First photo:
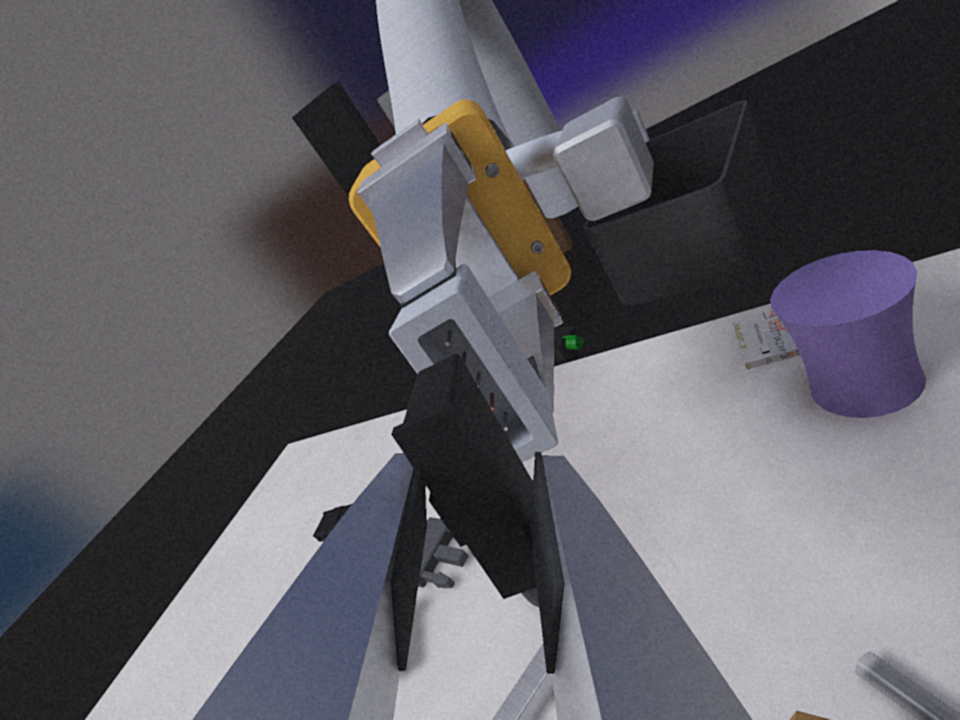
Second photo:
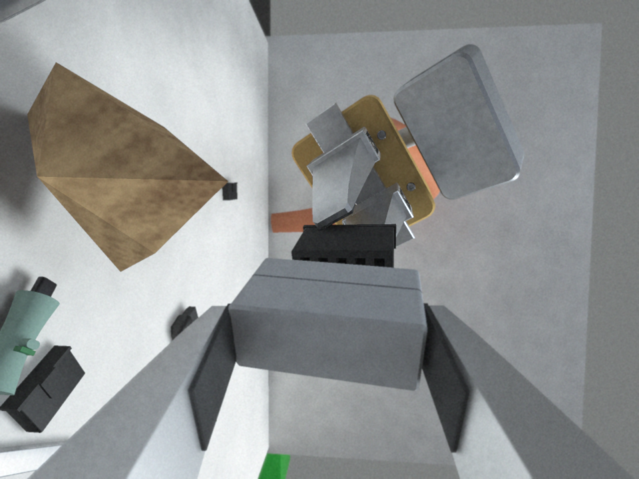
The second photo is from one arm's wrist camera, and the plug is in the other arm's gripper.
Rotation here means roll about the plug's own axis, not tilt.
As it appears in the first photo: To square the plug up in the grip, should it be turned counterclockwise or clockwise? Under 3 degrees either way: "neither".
clockwise

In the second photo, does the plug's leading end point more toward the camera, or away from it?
toward

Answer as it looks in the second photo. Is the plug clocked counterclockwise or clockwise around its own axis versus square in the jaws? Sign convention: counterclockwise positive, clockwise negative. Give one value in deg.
-28

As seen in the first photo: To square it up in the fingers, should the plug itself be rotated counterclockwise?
no
